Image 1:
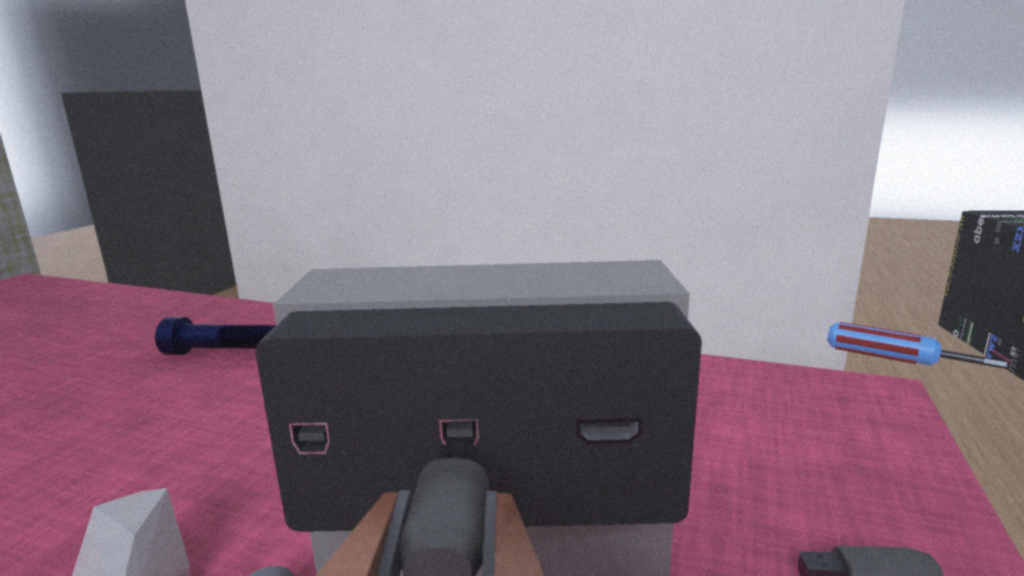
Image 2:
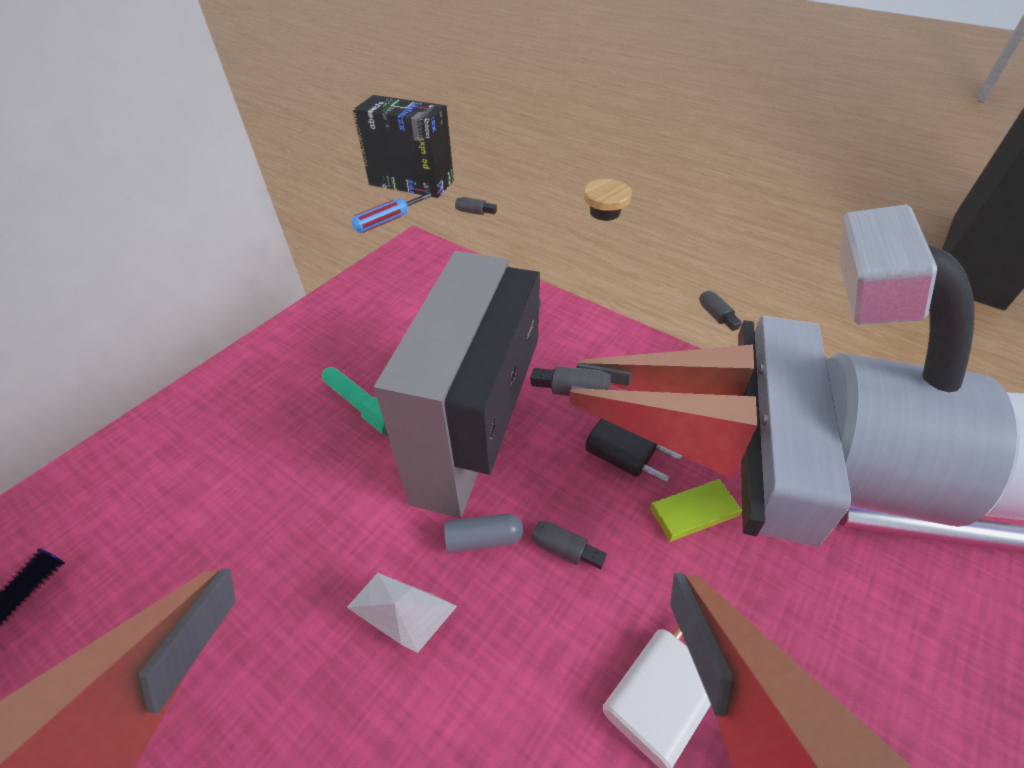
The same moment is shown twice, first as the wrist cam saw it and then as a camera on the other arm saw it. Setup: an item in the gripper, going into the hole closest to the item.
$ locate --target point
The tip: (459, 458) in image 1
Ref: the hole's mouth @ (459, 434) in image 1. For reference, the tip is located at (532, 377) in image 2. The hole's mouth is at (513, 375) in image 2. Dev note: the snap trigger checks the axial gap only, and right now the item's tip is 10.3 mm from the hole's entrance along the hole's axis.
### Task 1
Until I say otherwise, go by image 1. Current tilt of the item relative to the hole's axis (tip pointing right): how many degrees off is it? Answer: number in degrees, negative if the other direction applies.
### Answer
1
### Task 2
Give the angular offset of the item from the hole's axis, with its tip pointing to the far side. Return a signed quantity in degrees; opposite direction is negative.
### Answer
7
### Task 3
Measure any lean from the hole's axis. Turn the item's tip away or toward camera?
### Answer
toward
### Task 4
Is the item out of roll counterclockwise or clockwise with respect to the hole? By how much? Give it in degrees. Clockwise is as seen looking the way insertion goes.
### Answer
2 deg clockwise
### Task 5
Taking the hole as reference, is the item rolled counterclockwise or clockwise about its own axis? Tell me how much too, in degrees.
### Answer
2 deg clockwise
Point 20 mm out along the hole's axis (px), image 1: (452, 484)
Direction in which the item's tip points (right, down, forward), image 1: [0.00, -0.19, 0.98]
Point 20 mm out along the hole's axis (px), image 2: (549, 382)
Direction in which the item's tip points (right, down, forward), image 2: [-0.95, -0.10, 0.28]
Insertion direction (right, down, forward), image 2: [-0.96, -0.19, 0.19]
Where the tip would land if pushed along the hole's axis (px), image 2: (513, 374)
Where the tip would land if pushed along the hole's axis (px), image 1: (462, 434)
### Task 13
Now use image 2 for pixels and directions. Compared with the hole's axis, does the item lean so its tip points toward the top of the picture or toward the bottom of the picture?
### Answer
Down
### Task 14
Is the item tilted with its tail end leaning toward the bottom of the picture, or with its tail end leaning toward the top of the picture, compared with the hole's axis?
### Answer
Up
